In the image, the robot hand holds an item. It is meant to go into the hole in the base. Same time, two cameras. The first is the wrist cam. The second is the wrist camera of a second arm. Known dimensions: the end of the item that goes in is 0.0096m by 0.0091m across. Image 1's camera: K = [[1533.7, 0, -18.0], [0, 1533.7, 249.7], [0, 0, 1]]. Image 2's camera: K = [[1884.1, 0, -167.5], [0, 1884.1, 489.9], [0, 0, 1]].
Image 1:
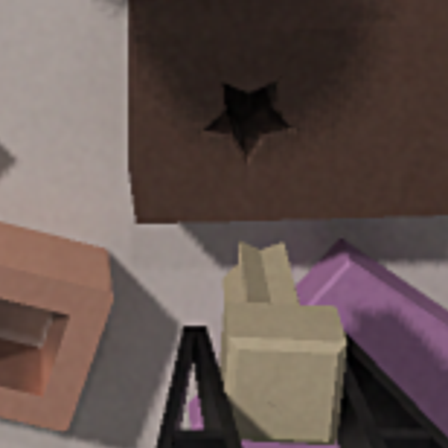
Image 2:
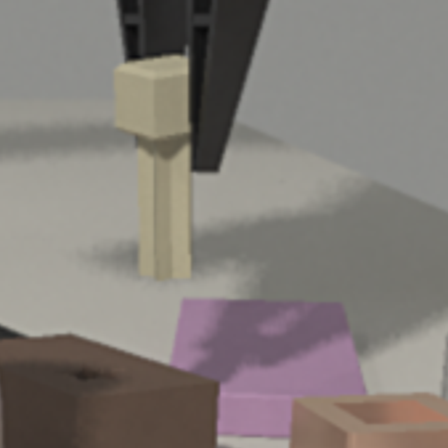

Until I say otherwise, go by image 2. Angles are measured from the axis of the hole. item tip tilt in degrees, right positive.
3
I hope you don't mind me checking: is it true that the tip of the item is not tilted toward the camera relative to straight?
Yes
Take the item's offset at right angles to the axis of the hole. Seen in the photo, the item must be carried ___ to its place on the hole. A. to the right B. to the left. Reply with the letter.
B
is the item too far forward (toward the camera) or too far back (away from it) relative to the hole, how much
too far back, 8 mm
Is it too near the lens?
No
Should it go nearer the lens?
Yes
